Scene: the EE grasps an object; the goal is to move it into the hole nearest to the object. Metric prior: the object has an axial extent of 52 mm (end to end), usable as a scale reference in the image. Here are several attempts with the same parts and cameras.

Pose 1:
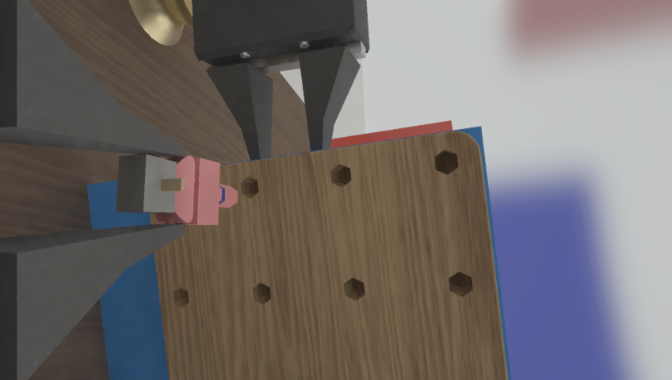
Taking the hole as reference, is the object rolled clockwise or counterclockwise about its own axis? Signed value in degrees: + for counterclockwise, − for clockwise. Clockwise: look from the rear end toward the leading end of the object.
-5
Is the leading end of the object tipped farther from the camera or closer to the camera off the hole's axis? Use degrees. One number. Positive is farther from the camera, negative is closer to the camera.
-3
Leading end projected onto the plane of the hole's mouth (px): (256, 194)

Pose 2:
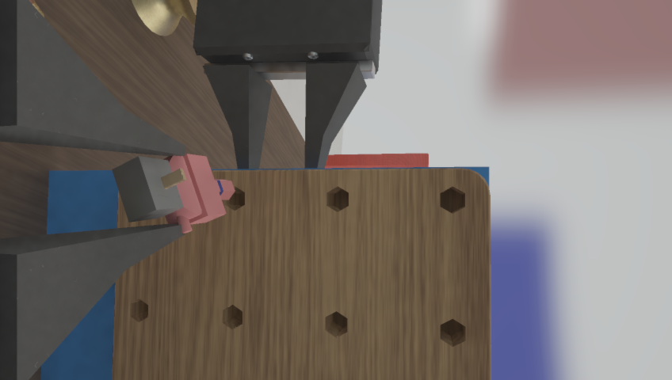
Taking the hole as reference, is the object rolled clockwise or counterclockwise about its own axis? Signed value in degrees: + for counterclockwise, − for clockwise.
22
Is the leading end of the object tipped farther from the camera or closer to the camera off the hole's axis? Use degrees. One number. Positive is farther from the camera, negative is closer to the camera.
-4
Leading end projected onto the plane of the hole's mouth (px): (232, 190)

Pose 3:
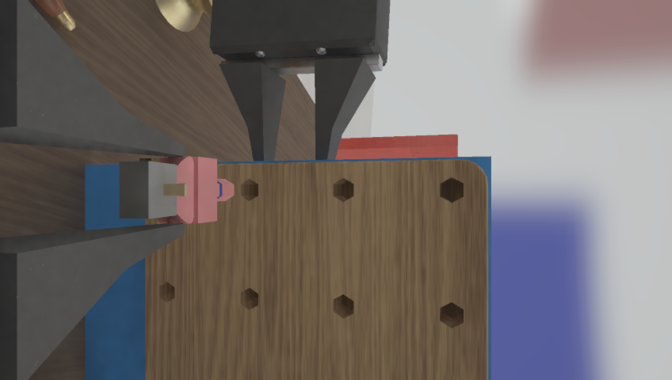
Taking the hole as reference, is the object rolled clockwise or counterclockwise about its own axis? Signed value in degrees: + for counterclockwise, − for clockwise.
0
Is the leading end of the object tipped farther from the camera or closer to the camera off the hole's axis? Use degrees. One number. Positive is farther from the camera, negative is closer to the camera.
0
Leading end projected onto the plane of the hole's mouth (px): (249, 190)

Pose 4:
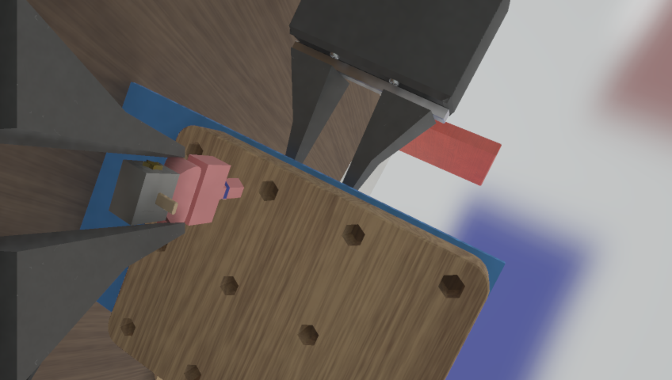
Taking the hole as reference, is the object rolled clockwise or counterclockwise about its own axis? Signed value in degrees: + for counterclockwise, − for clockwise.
1
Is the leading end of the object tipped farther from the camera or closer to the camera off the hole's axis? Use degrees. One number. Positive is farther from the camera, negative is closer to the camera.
-6
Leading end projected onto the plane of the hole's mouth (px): (262, 188)

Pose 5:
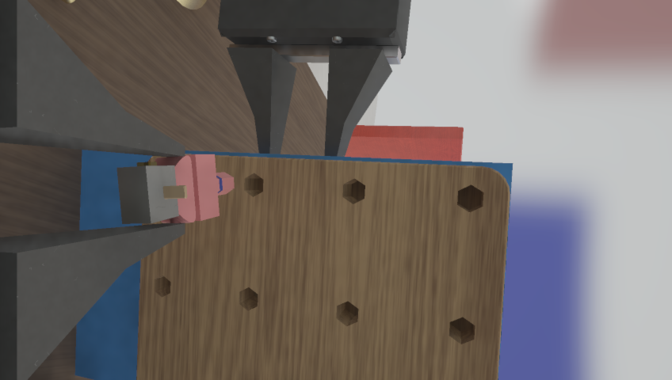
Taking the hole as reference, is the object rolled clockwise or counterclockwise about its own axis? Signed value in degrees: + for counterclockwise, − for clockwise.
5
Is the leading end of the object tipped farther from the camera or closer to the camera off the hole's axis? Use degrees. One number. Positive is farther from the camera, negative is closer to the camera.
0
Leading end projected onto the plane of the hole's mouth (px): (239, 182)

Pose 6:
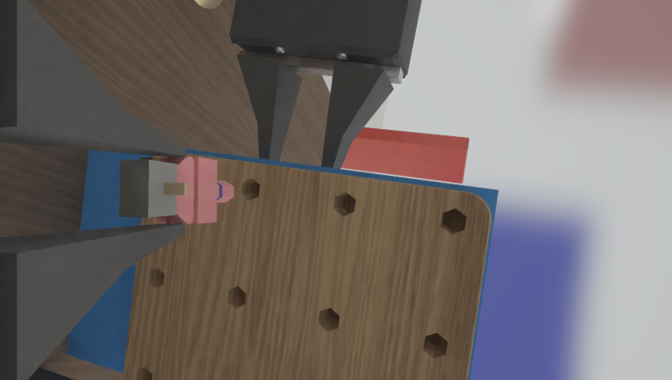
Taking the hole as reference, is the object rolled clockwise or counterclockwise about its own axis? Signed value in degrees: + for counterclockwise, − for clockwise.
8
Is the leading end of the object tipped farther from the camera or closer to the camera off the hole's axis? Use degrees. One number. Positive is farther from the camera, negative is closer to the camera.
1
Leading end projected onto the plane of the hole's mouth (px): (247, 191)

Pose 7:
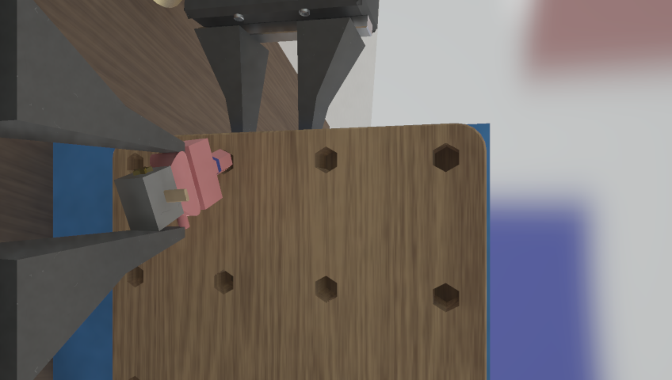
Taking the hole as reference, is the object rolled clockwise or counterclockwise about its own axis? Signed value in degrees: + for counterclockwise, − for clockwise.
4
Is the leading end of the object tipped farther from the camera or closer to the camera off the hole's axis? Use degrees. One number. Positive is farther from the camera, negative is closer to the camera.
3
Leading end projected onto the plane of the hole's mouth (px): (227, 159)

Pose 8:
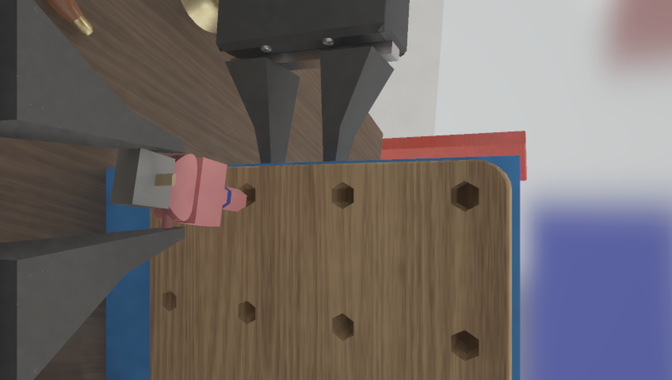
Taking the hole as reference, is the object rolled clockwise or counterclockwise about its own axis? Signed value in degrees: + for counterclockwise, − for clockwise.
0
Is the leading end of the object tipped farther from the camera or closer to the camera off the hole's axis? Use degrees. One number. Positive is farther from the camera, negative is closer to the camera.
-3
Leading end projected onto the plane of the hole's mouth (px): (250, 200)
